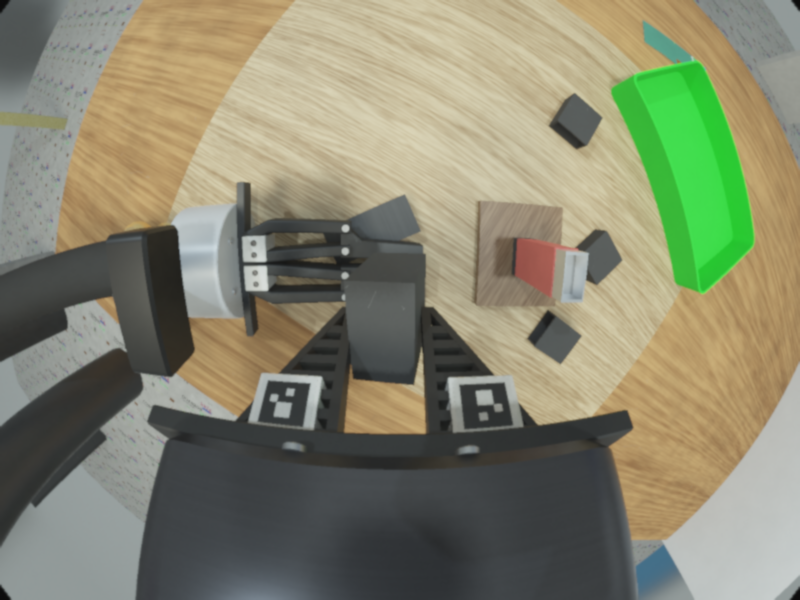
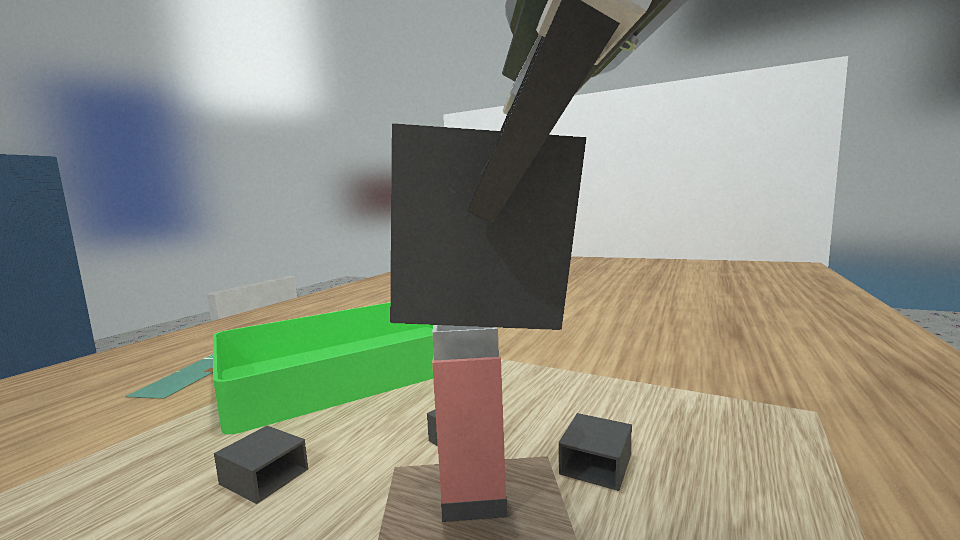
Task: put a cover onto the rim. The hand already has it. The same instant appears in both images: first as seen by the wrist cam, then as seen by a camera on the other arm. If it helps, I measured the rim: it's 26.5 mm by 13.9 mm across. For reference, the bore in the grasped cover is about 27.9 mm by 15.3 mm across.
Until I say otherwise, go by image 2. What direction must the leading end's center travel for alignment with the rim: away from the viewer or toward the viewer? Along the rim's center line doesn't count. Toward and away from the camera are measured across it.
Away
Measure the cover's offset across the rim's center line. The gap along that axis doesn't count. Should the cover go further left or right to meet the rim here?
left
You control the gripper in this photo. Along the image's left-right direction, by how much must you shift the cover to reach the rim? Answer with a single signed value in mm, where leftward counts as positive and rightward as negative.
+3 mm
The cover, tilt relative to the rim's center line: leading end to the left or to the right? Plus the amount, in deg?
Left, 6 degrees
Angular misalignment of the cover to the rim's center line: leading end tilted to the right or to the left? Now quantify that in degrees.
Left, 6 degrees
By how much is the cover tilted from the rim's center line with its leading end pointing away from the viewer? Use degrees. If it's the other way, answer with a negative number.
7
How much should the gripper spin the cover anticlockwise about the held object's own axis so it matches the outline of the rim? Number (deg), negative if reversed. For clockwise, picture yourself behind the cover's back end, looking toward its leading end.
0
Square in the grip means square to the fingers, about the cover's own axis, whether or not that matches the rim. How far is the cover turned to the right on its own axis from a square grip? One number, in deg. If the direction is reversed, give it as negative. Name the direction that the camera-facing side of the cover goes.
1
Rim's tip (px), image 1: (575, 277)
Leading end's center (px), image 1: (400, 293)
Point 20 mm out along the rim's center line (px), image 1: (595, 286)
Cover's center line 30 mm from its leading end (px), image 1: (383, 329)
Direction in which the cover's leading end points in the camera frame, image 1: [0.16, -0.36, 0.92]
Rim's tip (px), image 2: (464, 325)
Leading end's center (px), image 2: (474, 308)
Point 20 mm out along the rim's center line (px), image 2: (462, 278)
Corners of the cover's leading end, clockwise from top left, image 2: (402, 289), (542, 296), (561, 330), (390, 323)
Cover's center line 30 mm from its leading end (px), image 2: (485, 156)
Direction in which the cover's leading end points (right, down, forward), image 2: [-0.07, 0.96, 0.28]
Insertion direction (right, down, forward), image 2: [0.04, 0.98, 0.17]
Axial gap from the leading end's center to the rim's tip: 31 mm
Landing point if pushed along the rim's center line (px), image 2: (481, 446)
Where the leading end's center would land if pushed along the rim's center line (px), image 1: (403, 277)
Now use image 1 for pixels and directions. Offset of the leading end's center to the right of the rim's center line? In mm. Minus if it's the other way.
-89
